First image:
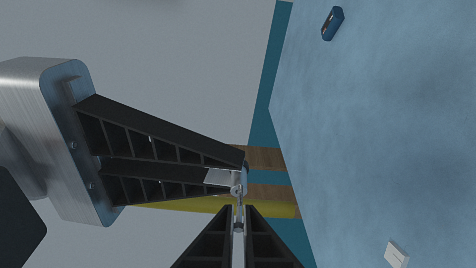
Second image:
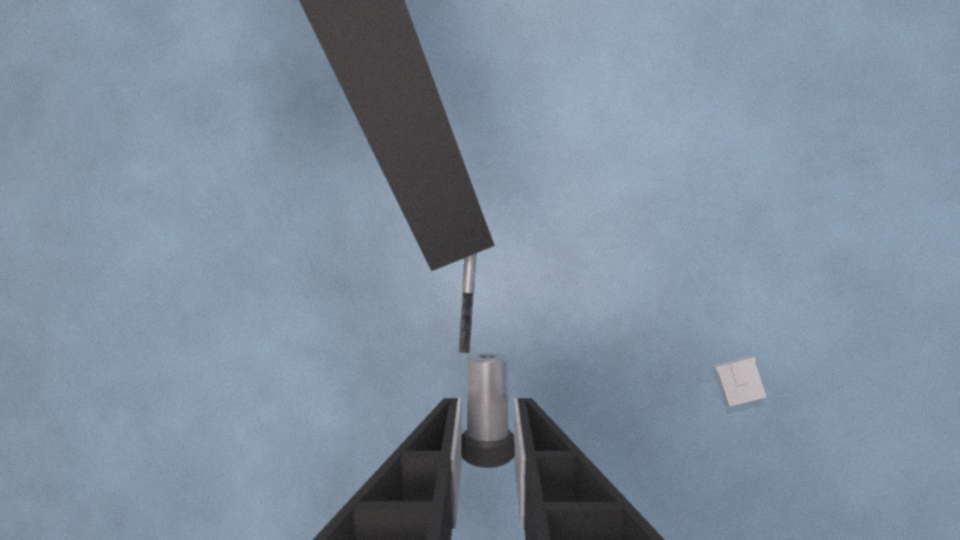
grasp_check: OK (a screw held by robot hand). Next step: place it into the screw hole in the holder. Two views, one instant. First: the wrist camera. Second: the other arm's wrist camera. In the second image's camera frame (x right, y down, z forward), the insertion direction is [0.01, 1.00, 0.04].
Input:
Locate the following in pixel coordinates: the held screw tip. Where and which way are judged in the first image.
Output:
(240, 185)
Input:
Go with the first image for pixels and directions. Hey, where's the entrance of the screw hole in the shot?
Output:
(238, 191)
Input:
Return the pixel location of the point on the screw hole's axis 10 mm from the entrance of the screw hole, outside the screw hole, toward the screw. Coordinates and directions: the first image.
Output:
(238, 205)
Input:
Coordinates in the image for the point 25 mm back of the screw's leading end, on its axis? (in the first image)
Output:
(238, 226)
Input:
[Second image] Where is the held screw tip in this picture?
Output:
(464, 352)
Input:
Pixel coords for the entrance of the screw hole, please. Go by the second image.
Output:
(487, 356)
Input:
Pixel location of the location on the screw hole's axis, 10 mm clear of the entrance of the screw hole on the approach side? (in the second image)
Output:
(487, 313)
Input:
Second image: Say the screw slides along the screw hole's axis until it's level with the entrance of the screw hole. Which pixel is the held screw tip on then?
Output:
(464, 355)
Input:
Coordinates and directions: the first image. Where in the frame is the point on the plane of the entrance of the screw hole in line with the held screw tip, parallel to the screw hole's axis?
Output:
(240, 184)
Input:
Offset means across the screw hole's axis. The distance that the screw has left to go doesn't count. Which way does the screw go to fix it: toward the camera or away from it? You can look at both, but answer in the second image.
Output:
Toward the camera, 1 mm.
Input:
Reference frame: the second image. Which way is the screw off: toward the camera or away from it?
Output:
Away from the camera, 1 mm.
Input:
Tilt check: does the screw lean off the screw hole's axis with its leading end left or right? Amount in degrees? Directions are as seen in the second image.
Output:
Left, 4°
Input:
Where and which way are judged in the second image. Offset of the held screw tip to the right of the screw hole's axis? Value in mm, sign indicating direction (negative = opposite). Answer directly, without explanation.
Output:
-5
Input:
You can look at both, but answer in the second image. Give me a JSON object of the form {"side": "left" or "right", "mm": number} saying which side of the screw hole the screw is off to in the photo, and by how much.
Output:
{"side": "left", "mm": 5}
